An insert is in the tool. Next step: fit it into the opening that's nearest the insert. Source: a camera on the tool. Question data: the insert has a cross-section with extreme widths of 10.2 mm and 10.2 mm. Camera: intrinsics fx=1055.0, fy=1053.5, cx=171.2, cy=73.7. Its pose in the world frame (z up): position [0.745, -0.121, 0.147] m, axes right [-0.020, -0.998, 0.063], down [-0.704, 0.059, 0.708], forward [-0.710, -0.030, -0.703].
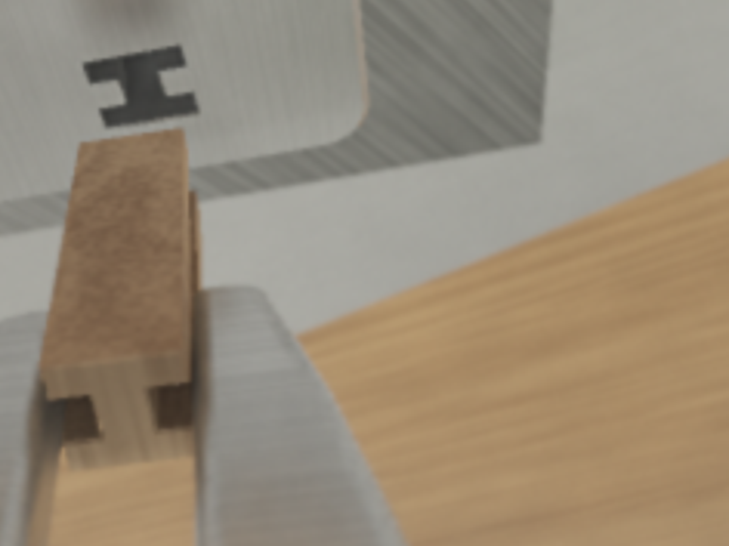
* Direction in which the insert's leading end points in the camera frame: [0.01, -0.45, 0.90]

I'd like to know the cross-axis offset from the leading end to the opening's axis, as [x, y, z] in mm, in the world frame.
[0.4, -0.6, 0.0]

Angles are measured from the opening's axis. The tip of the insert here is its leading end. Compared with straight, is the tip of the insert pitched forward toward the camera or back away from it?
The tip is pitched back away from the camera.

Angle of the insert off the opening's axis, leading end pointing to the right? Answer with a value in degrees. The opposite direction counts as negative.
4

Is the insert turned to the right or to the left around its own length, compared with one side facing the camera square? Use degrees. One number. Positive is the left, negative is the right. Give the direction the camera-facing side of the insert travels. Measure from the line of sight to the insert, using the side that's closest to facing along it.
14
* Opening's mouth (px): (141, 89)
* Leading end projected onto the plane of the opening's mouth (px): (136, 92)

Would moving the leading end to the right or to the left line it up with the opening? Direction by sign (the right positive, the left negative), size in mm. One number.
0.6
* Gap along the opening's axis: 11.8 mm
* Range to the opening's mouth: 11.2 cm

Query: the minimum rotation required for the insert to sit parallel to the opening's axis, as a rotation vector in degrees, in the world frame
[4, -19, 0]

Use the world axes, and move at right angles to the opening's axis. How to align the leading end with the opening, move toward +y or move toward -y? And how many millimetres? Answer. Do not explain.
-y, 0.6 mm
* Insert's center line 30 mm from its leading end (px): (125, 396)
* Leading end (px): (141, 178)

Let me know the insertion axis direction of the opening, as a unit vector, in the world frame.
[0.00, 0.00, -1.00]
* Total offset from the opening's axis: 0.7 mm
